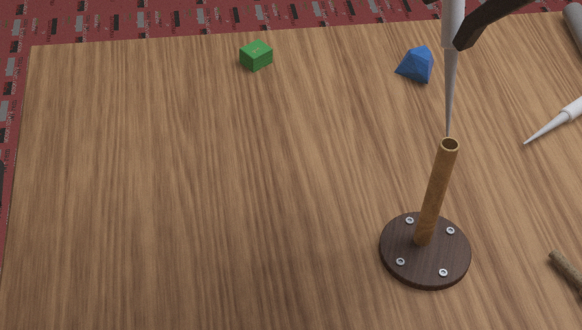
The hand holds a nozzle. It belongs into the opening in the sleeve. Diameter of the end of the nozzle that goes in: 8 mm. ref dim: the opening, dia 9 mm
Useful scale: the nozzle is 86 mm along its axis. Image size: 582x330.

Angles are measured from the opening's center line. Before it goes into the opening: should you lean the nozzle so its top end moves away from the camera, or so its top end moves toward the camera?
toward
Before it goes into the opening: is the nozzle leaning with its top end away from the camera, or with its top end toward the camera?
away
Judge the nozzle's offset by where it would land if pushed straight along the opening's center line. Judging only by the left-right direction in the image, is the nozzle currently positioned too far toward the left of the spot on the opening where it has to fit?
Yes
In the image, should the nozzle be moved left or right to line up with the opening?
Right
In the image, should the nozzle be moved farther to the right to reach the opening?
Yes
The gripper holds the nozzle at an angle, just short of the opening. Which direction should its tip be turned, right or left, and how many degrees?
Left, 12 degrees
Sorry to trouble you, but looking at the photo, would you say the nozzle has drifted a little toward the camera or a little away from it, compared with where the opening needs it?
away
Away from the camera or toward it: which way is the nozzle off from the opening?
away
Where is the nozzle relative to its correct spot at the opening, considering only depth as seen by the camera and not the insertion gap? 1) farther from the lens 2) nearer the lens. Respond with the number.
1
